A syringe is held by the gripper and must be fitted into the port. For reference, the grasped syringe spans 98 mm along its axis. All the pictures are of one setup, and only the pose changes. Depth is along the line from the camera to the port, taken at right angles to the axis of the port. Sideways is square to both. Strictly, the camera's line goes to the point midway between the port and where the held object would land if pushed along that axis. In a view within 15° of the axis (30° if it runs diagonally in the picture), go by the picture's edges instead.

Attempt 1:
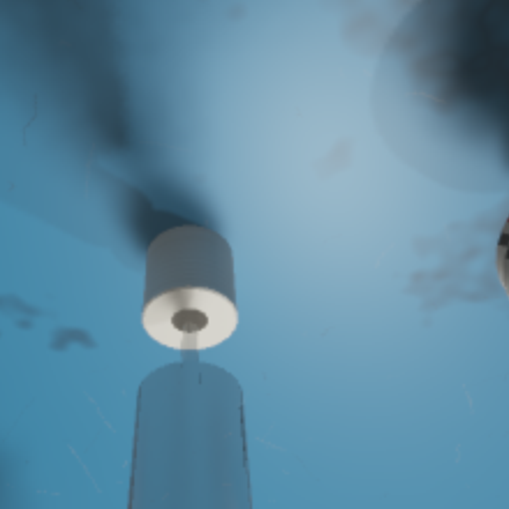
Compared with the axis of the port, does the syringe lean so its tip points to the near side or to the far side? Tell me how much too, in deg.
5.3° to the far side
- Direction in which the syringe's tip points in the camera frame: [0.00, -0.54, 0.84]

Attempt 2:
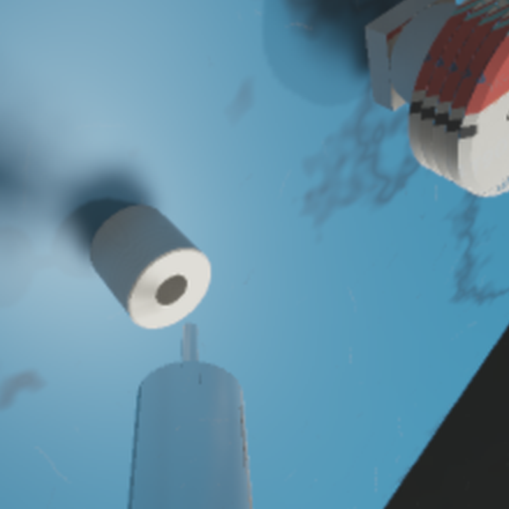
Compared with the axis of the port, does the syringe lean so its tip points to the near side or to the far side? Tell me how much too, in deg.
16.5° to the far side
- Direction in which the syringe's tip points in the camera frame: [0.00, -0.54, 0.84]

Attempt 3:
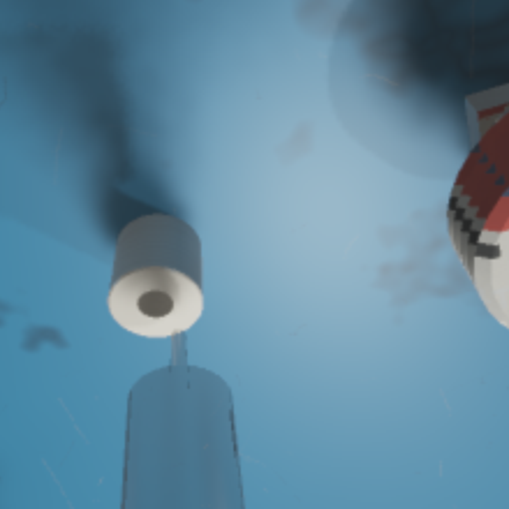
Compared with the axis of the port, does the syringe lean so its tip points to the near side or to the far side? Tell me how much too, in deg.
2.0° to the far side
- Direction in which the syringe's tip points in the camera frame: [-0.03, -0.51, 0.86]

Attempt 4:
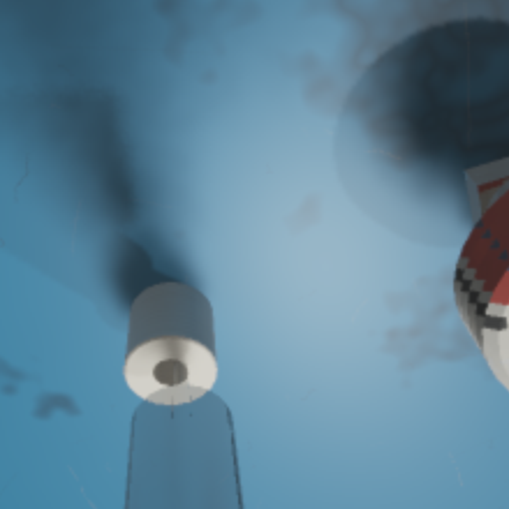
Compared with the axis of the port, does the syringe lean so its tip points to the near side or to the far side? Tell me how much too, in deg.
6.3° to the far side
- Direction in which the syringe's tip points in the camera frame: [-0.03, -0.37, 0.93]
